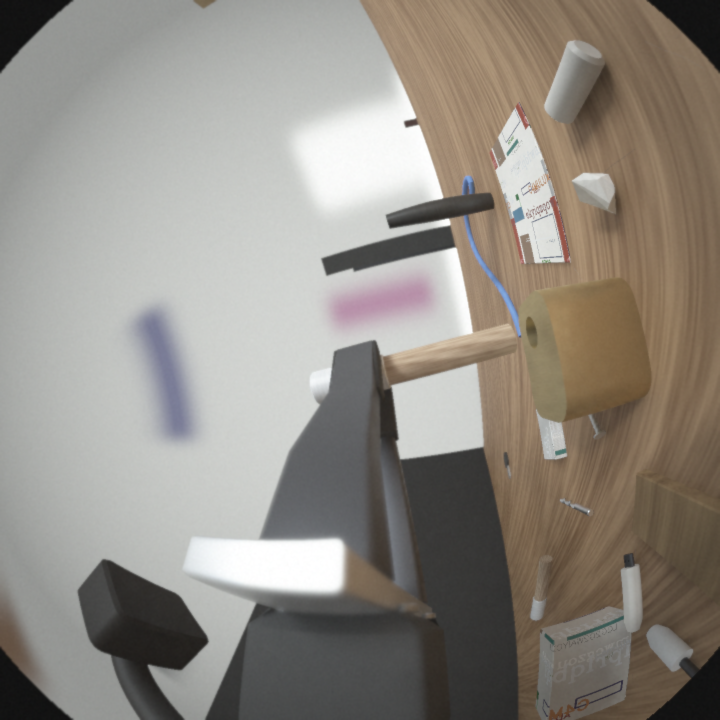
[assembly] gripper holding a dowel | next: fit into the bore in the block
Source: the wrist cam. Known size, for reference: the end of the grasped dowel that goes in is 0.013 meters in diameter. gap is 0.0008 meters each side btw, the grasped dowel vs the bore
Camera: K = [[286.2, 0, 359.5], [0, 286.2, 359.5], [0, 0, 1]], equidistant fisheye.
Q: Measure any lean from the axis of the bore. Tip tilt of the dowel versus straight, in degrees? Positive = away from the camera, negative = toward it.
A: +5°
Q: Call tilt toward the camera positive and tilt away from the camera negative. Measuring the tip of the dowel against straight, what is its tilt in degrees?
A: -5°
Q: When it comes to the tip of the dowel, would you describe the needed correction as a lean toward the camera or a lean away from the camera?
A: Toward
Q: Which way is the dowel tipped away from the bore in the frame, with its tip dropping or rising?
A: rising
